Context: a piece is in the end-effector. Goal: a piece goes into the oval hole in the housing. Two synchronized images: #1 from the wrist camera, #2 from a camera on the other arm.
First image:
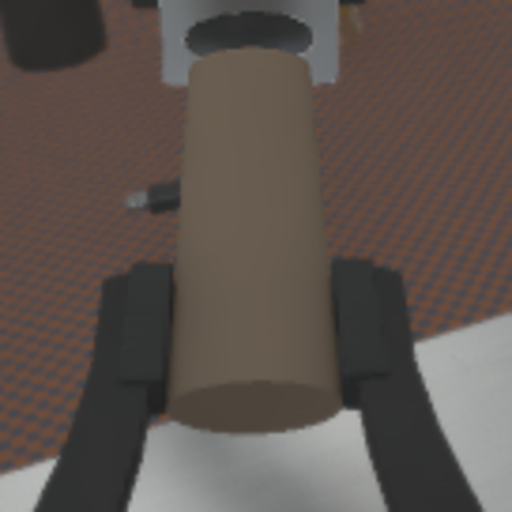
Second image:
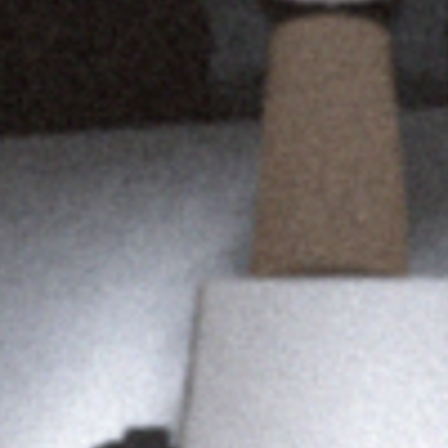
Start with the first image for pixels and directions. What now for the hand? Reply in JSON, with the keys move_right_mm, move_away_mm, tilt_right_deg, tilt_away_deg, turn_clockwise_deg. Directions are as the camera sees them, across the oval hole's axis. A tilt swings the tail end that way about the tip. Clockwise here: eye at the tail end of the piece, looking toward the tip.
{"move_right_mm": 0.0, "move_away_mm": 0.0, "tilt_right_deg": 0, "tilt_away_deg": 0, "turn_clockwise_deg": 0}
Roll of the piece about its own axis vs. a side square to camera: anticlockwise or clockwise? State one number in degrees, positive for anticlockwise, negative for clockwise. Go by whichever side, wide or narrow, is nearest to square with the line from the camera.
0
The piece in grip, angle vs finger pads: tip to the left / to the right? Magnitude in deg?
0°
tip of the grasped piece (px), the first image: (249, 70)
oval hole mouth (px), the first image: (249, 39)
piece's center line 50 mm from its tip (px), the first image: (252, 257)
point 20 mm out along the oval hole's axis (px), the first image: (250, 99)
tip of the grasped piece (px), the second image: (329, 294)
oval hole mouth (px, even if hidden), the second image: (329, 343)
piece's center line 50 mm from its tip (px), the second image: (330, 114)
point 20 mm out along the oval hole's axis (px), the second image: (330, 254)
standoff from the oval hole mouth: 10.6 mm
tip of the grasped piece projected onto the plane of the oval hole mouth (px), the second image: (329, 343)
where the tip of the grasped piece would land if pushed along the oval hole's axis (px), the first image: (249, 39)
